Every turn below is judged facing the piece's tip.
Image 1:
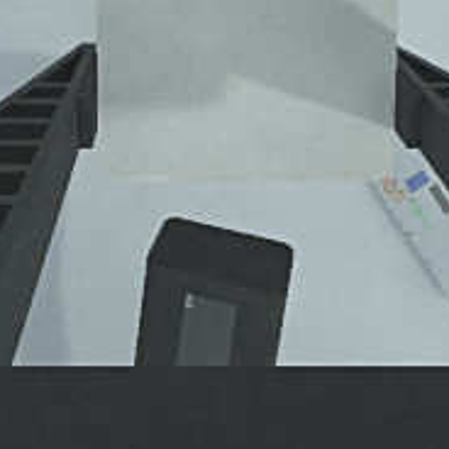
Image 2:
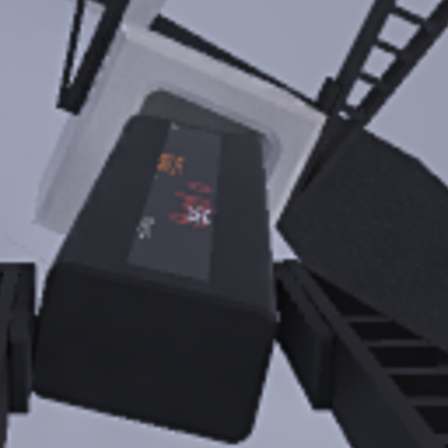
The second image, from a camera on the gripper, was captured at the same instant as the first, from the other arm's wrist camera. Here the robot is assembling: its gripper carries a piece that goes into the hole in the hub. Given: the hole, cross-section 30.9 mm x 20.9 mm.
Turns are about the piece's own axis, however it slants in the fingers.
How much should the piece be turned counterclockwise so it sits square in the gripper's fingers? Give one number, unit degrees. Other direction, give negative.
-11
